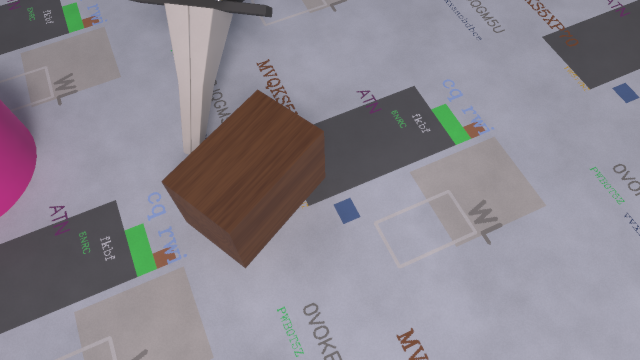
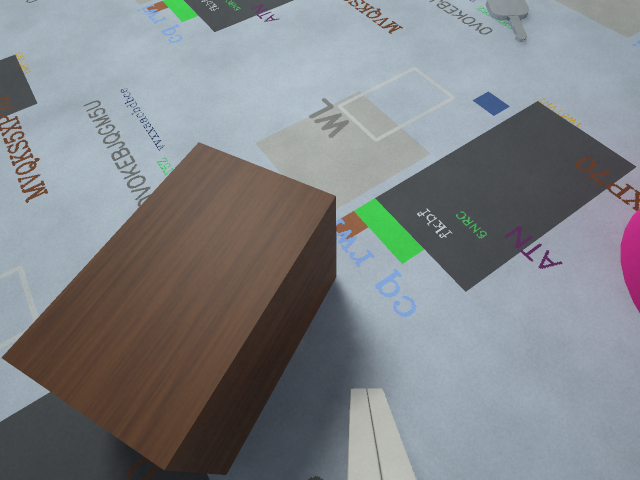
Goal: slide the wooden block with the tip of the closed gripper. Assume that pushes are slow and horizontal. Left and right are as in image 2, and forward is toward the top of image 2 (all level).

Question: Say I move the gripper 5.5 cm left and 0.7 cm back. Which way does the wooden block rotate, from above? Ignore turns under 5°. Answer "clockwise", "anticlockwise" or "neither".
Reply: clockwise
